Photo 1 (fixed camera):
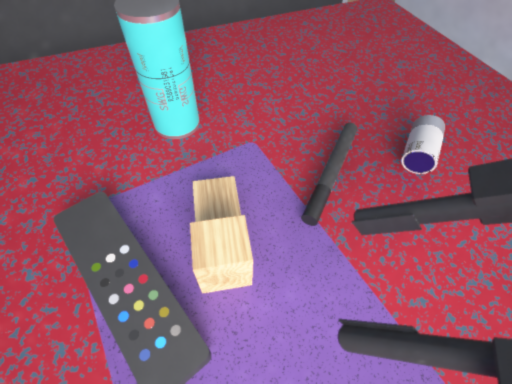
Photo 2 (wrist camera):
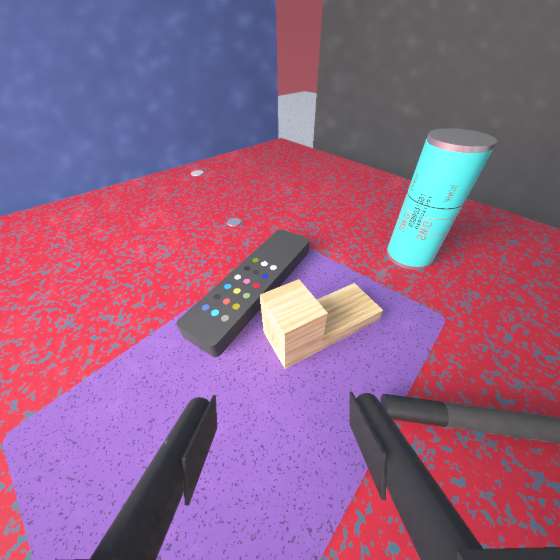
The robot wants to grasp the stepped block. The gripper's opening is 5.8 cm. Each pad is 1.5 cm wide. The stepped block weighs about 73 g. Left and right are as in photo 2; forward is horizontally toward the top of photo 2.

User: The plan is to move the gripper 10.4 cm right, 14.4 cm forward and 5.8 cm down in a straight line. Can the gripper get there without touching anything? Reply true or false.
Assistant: false
